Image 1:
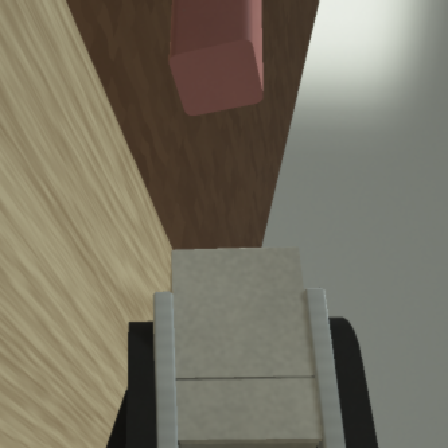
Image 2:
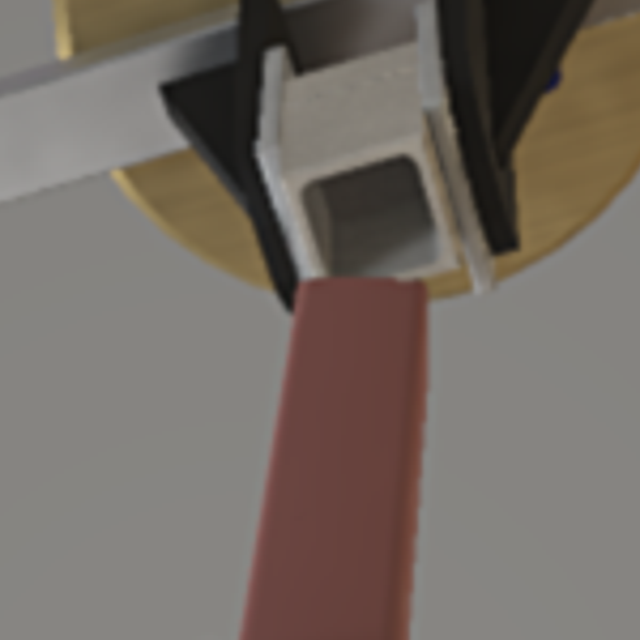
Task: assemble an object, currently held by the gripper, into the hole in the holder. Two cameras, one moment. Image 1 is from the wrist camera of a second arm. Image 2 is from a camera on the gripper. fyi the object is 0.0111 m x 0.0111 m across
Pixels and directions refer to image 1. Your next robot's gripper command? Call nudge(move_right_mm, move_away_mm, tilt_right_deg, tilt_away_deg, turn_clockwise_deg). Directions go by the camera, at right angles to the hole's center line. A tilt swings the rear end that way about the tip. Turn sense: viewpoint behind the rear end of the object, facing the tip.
nudge(-0.3, 3.4, -4, -1, -16)

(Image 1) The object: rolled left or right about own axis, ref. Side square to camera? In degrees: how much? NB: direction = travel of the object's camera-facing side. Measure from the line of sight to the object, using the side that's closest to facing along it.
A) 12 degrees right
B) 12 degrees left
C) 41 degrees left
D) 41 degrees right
B
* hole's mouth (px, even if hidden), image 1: (229, 280)
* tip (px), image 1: (216, 79)
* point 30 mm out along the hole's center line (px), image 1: (215, 99)
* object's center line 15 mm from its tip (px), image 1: (218, 4)
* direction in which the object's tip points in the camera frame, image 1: [-0.08, 0.90, -0.44]
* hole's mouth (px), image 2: (371, 223)
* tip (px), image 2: (363, 337)
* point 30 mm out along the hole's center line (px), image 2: (374, 371)
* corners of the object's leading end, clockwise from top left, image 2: (297, 277), (429, 278), (428, 395), (301, 394)
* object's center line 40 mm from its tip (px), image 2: (331, 604)
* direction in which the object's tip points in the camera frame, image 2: [0.09, -0.64, 0.76]
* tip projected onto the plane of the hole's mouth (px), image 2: (362, 190)
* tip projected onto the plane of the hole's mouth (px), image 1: (230, 264)

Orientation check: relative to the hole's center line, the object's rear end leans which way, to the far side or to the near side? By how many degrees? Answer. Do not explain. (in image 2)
far side, 1 degree

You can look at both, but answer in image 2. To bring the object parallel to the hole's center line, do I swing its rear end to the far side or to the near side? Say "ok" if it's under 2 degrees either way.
ok
